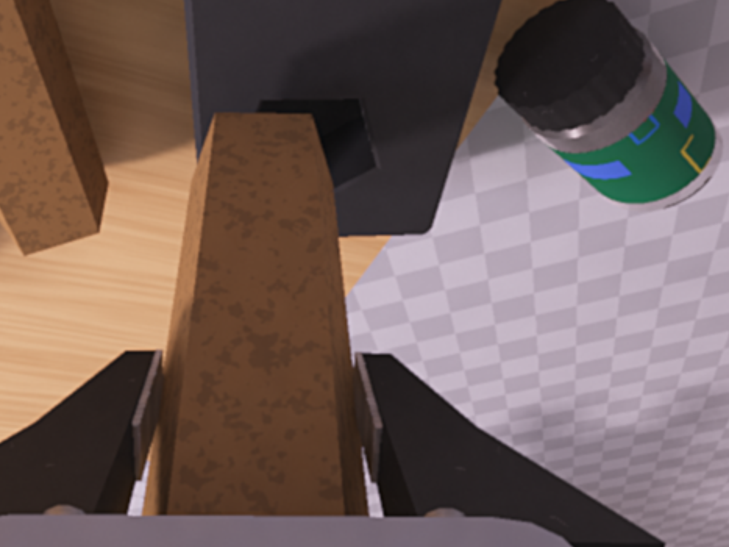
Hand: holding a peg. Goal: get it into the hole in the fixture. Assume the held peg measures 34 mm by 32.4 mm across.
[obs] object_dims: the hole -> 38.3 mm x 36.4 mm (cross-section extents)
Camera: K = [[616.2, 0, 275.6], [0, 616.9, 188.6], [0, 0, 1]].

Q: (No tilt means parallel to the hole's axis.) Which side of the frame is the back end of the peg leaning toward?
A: Left
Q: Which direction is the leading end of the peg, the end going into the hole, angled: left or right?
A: right
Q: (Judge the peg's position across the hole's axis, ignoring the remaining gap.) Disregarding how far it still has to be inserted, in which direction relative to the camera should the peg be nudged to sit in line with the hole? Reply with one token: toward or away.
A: away
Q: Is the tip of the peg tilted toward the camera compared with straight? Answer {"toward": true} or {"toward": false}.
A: {"toward": false}
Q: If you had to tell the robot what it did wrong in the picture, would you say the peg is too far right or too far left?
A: I'd say it's too far left.
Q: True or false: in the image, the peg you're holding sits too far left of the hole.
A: True
